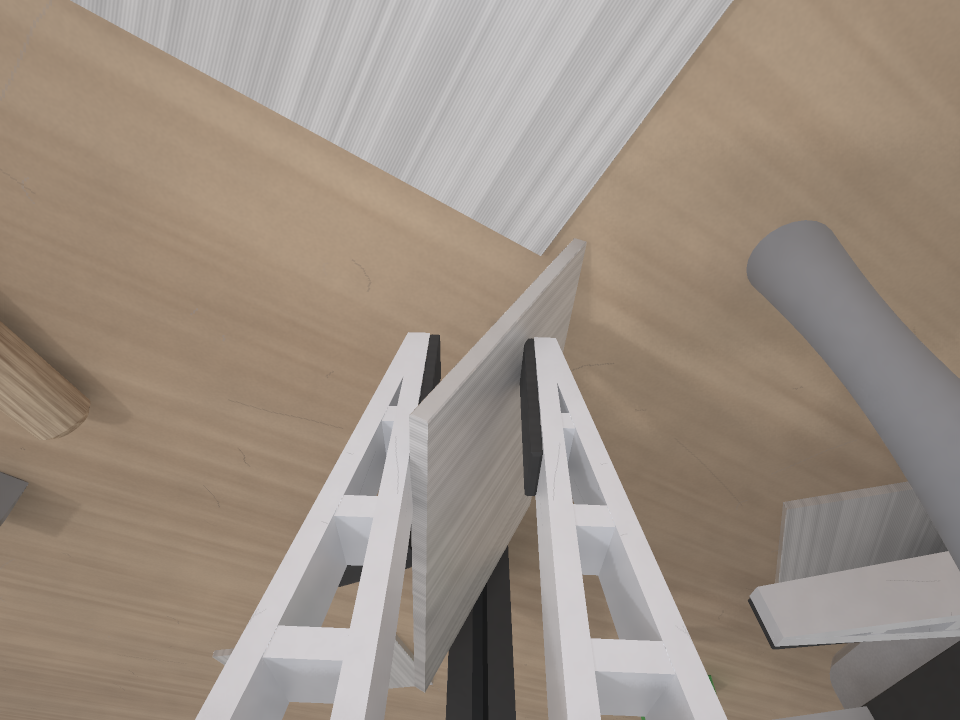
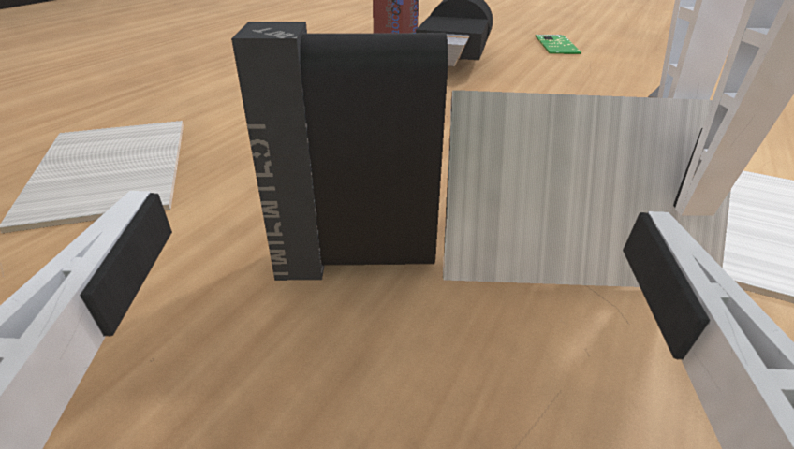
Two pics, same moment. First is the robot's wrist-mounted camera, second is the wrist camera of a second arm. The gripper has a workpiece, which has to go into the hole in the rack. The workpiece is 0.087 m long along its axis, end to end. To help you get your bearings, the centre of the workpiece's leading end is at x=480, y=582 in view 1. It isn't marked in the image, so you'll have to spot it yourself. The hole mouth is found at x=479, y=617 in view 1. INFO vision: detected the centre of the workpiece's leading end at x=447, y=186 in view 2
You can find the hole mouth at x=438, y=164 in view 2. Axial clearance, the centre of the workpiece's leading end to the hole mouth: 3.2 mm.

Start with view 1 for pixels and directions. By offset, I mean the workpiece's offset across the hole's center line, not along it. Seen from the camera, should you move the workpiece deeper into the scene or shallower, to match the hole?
Shallower

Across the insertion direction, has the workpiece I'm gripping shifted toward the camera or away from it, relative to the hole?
It has shifted away from the camera.

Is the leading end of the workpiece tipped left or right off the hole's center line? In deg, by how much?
left, 2.2°

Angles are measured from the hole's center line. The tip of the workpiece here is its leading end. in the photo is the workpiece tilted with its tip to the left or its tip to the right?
left

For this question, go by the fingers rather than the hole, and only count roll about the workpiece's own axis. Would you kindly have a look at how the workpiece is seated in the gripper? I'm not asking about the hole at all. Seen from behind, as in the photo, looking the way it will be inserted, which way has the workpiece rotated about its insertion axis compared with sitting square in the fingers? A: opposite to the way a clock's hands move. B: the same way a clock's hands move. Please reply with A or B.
B

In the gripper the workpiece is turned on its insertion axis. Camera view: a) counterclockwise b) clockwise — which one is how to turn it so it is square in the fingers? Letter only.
a

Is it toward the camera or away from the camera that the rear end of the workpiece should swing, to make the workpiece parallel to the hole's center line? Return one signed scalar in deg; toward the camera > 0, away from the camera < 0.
1.8

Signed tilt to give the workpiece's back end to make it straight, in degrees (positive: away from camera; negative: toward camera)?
-1.8°

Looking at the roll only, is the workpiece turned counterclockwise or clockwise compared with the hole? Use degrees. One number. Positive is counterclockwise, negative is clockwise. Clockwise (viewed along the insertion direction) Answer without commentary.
-28.4

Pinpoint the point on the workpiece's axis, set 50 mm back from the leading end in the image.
x=497, y=459

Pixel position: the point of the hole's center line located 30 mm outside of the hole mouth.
x=483, y=558

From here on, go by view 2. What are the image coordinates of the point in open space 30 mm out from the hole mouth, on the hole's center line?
x=537, y=164

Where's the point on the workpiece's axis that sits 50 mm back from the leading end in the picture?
x=608, y=192

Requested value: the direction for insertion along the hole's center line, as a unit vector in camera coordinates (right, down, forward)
[-1.00, 0.01, -0.02]

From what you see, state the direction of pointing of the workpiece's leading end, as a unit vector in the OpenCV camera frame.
[-1.00, -0.04, -0.01]

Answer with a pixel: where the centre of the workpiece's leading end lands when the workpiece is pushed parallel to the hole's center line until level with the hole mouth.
x=437, y=186

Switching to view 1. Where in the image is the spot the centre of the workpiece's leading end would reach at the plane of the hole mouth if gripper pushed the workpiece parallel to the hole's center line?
x=480, y=588
